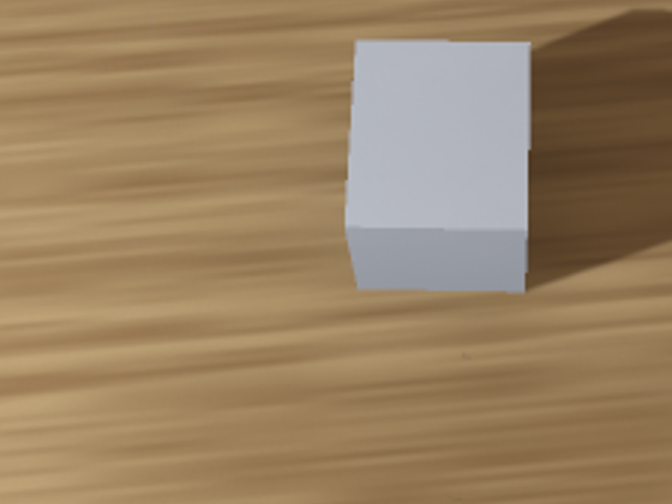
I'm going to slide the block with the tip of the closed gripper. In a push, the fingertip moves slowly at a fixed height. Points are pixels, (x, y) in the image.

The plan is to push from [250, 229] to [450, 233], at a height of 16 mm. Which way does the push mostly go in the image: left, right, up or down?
right

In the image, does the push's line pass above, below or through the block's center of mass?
Below it

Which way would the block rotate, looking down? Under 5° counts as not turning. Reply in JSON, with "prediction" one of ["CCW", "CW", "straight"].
{"prediction": "CCW"}
